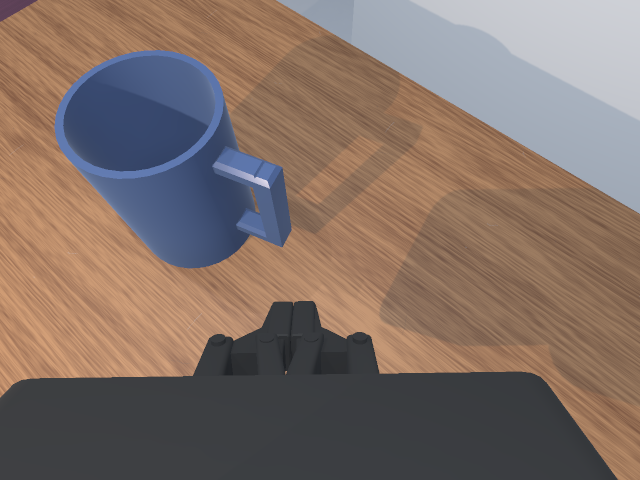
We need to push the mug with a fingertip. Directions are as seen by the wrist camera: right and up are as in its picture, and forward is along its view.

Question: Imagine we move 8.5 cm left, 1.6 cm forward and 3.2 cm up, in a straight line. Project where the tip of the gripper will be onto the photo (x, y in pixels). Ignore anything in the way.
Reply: (89, 232)

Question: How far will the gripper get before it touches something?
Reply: All the way
